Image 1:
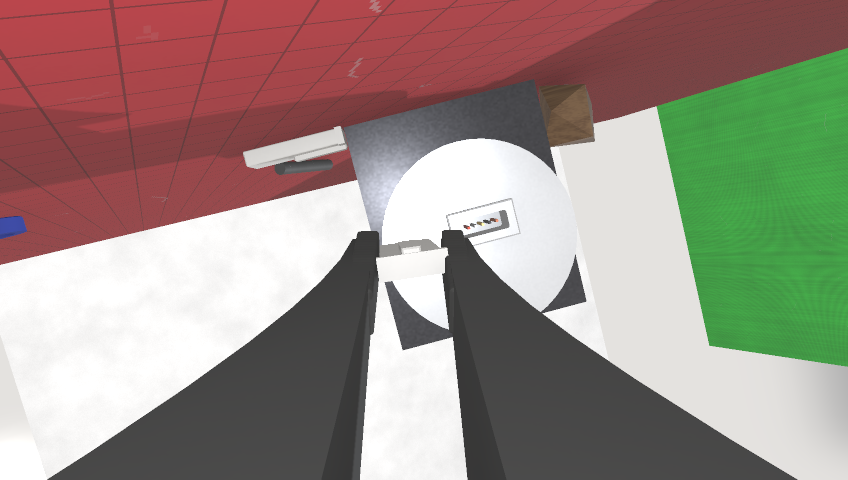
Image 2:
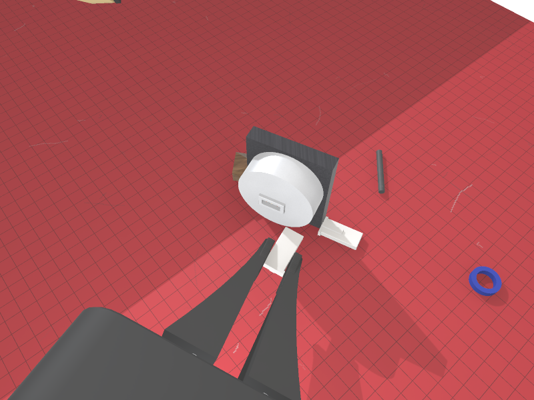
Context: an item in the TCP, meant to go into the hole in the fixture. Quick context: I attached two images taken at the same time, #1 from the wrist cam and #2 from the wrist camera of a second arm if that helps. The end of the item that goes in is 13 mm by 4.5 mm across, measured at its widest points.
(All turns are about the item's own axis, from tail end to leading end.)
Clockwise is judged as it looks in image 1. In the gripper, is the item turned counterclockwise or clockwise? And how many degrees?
counterclockwise, 7 deg
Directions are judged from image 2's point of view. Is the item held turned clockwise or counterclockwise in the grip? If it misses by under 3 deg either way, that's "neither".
counterclockwise
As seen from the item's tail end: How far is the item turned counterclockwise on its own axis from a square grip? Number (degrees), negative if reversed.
7
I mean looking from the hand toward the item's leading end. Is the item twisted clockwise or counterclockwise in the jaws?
counterclockwise
